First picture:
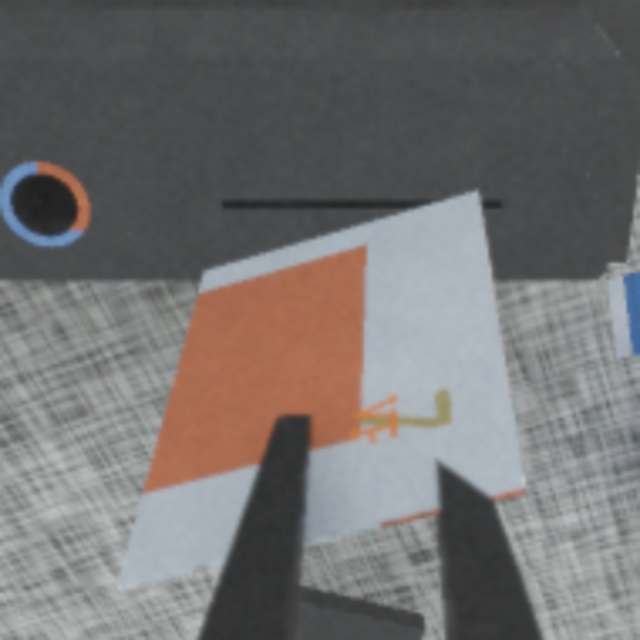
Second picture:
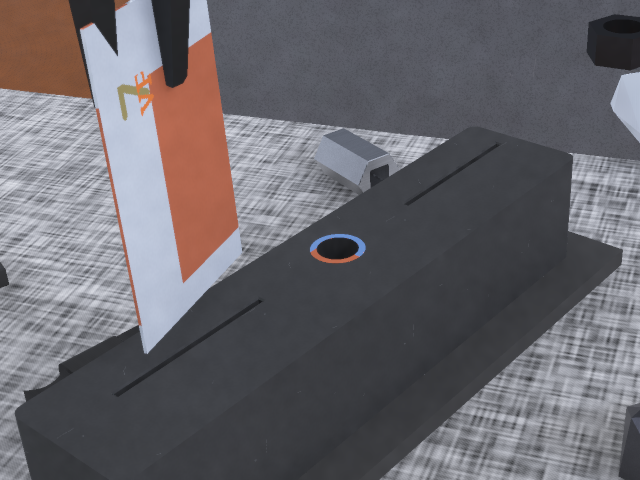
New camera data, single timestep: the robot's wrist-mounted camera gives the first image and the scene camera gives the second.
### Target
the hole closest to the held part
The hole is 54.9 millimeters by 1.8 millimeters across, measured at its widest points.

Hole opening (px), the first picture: [363, 205]
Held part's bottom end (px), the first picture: [338, 233]
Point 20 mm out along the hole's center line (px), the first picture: [362, 246]
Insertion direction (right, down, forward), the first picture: [0.00, -0.55, 0.84]
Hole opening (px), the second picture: [192, 343]
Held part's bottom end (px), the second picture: [196, 300]
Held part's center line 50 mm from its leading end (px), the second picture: [168, 131]
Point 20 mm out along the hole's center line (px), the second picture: [183, 283]
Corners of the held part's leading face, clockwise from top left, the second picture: [237, 255], [240, 255], [150, 351], [147, 350]
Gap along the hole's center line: 0.0118 m
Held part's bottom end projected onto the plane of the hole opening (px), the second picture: [201, 334]
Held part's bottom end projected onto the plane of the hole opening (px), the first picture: [339, 210]
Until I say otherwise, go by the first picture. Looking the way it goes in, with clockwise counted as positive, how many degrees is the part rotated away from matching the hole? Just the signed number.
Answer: -18
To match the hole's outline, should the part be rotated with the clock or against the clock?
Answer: with
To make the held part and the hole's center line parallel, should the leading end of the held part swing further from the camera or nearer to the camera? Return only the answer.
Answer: Further
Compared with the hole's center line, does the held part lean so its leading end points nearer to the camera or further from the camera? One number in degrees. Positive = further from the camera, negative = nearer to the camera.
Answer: -3
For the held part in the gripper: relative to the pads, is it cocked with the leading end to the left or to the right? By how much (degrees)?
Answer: Right, 1°
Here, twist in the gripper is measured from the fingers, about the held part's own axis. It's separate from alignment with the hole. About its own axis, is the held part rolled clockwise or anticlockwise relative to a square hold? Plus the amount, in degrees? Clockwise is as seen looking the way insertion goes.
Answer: Anticlockwise, 18°
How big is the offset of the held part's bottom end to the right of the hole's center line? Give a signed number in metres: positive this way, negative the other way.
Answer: -0.0045
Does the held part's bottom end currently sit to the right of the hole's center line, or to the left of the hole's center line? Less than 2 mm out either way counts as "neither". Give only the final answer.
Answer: Left
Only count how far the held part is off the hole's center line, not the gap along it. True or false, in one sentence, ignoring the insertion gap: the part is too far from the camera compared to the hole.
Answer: True, it is too far from the camera.
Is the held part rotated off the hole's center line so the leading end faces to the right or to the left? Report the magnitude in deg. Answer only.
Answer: Right, 1°
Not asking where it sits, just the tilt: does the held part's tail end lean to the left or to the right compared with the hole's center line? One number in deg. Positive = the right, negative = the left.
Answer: -1
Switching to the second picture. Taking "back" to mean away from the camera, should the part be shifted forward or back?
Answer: forward
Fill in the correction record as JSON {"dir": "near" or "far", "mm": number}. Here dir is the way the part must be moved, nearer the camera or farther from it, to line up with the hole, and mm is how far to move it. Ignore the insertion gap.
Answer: {"dir": "near", "mm": 3.6}
